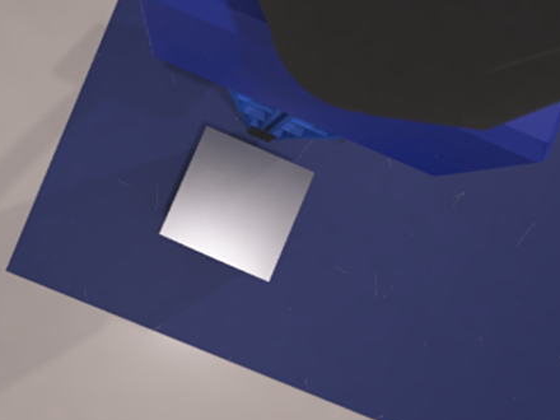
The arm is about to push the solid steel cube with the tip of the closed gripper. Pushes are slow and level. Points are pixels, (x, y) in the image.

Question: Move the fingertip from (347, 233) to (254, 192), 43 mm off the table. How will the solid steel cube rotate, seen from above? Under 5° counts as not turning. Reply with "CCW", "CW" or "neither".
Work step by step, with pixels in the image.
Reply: In the image, it goes mostly left.
The center of mass is at (232, 203).
The push's line passes above the center of mass.
Pushing left, above the center of mass, turns it counterclockwise.
Answer: CCW
